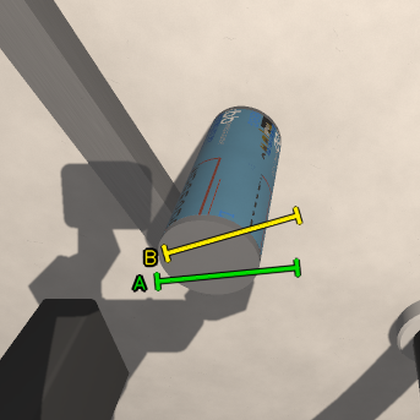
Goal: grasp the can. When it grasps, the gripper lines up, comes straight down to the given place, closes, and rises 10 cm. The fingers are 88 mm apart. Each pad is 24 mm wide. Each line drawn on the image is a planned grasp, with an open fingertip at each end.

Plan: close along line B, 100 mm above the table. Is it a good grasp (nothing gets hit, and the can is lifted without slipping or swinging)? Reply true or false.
true
